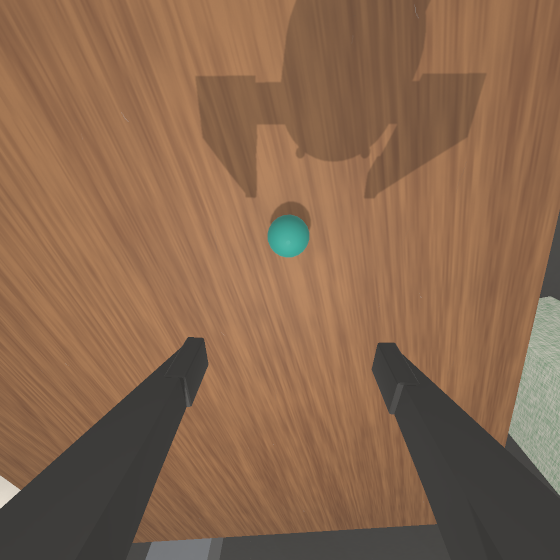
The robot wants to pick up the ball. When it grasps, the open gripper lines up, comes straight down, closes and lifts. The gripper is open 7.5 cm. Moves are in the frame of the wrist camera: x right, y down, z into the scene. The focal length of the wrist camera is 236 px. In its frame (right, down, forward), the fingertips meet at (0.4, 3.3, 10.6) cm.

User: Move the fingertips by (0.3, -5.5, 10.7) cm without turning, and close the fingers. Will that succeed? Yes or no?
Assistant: No

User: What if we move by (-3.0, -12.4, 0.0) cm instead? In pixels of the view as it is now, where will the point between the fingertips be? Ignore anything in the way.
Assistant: (221, 76)

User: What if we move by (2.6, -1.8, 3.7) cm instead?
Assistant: (330, 305)

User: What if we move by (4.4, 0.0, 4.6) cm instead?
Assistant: (355, 331)
